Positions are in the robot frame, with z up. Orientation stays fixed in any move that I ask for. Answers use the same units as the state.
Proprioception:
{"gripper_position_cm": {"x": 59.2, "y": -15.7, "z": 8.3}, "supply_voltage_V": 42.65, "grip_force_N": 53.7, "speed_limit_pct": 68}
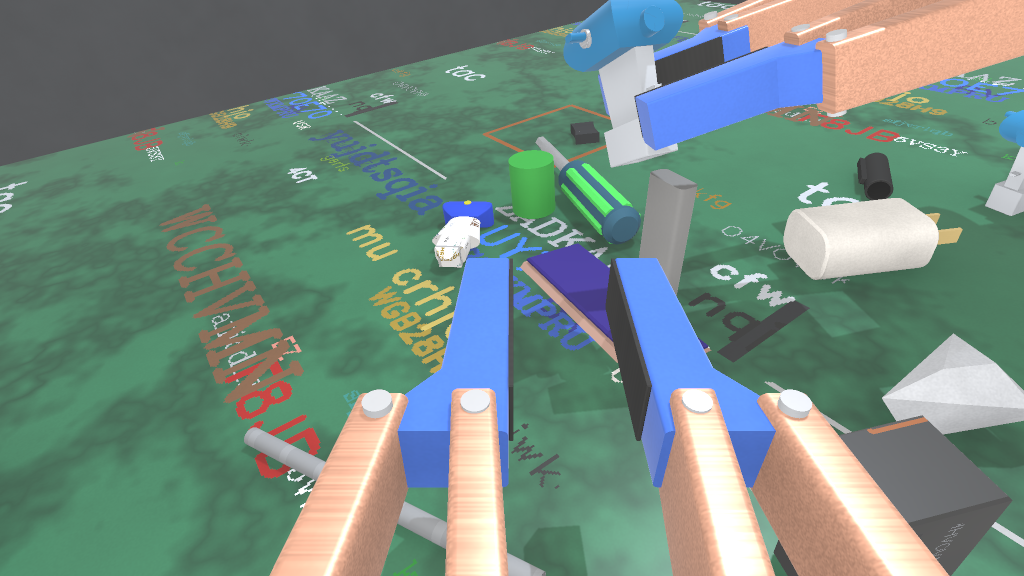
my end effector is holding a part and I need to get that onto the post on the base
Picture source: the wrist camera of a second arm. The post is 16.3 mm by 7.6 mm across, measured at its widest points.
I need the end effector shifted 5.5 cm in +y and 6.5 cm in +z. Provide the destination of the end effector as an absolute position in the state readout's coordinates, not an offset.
{"x": 59.2, "y": -10.2, "z": 14.8}
